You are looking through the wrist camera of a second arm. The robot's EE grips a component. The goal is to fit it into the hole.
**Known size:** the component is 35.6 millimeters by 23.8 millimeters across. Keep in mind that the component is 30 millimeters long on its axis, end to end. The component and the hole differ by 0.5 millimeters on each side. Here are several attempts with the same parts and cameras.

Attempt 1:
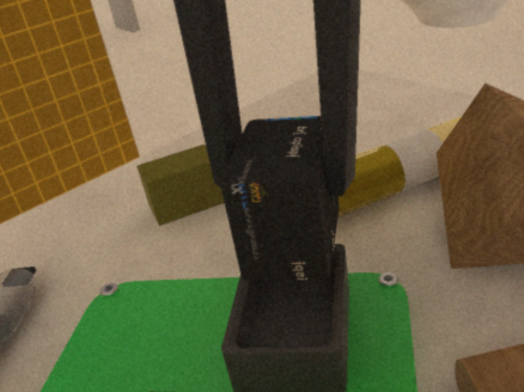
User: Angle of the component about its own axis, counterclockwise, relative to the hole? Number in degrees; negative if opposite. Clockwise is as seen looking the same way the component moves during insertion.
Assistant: -2
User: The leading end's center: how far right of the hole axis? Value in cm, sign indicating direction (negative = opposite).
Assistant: 0.4
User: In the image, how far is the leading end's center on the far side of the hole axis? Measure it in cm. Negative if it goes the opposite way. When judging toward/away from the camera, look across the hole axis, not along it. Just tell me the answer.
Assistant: 1.2
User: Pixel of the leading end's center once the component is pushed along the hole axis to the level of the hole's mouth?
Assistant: [297, 263]
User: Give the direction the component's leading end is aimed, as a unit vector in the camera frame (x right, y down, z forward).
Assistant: [0.12, 0.84, 0.52]

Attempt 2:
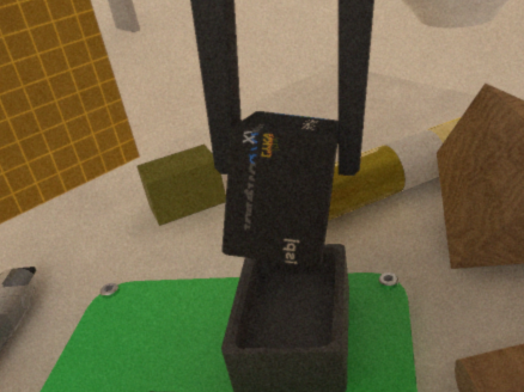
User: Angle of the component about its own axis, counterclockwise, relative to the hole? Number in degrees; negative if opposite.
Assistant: 0
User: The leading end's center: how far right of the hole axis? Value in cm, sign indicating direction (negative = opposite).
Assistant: 0.0
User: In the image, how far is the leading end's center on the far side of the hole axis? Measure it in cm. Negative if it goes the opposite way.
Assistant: 0.2
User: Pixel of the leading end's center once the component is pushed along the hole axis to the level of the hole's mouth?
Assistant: [288, 287]
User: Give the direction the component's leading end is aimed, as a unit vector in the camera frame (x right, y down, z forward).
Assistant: [-0.11, 0.96, 0.26]

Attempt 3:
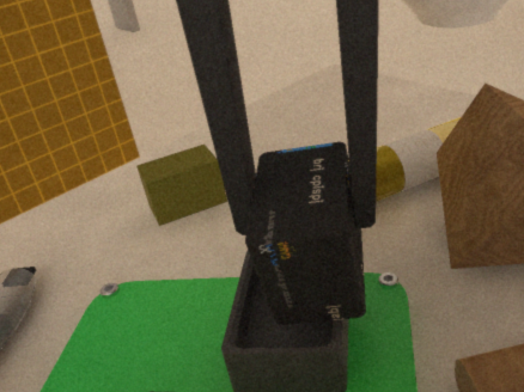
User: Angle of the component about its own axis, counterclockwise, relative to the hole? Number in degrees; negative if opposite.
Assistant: 1
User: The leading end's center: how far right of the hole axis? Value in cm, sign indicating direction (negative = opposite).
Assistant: 1.0
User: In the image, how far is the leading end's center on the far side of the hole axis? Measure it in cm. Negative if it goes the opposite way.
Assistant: 0.4
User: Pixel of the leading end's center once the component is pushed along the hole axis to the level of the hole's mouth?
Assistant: [322, 278]
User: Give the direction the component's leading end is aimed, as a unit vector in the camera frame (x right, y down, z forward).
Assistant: [0.20, 0.75, 0.63]

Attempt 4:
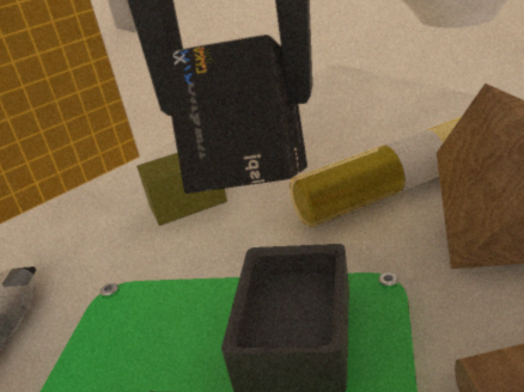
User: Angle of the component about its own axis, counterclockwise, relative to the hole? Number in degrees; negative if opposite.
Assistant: 2
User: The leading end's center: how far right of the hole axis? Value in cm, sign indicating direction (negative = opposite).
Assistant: -0.4
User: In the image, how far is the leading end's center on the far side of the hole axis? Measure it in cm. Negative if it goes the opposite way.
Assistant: 0.1
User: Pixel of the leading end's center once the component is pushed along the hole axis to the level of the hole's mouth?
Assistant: [275, 293]
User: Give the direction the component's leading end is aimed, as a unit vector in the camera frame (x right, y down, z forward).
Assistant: [0.15, 0.98, 0.10]

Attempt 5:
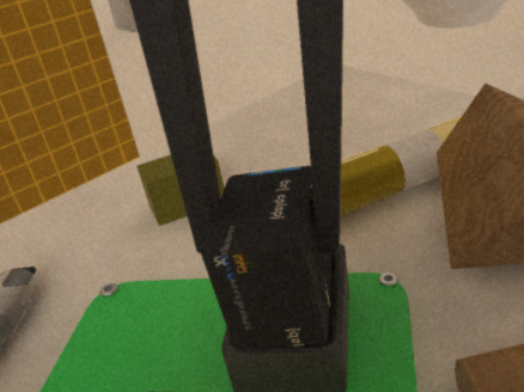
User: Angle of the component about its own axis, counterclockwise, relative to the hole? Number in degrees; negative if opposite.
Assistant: 1
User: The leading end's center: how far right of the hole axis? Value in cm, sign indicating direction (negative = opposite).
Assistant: -0.1
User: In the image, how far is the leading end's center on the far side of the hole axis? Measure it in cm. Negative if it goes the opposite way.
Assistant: -0.3
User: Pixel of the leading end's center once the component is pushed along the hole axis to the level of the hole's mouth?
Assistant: [287, 300]
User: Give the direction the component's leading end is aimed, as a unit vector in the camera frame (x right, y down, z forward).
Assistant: [0.18, 0.84, 0.52]

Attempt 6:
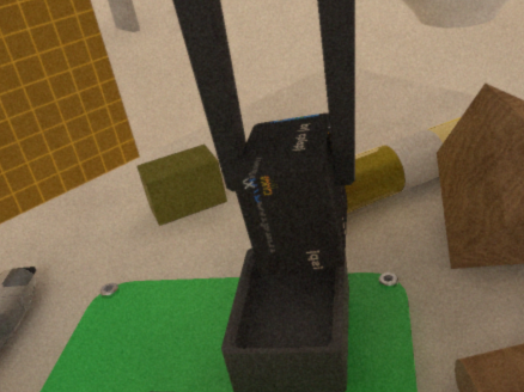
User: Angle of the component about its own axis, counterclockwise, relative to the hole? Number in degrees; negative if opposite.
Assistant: 0
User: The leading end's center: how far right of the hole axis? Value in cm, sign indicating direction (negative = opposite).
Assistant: 0.8
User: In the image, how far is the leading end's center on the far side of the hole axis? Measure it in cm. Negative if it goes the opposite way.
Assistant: 1.7
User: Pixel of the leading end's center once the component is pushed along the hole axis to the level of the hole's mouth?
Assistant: [309, 251]
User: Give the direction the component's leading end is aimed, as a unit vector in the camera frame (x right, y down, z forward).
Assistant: [0.20, 0.86, 0.48]

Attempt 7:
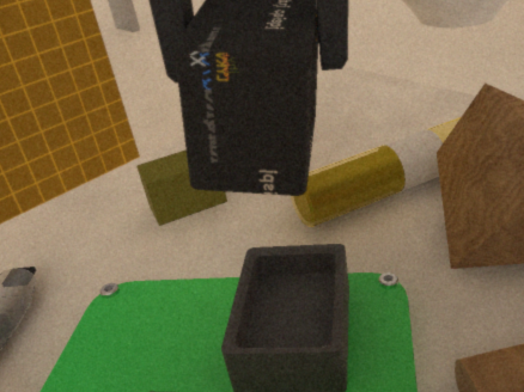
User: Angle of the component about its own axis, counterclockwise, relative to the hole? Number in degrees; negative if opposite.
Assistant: 0
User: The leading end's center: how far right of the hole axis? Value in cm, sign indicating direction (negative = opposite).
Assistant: -0.1
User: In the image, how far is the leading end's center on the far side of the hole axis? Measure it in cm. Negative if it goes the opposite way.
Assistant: -0.3
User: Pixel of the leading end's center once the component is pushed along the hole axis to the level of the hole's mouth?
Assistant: [287, 301]
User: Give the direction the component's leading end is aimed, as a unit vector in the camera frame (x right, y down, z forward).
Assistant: [-0.02, 0.80, 0.59]
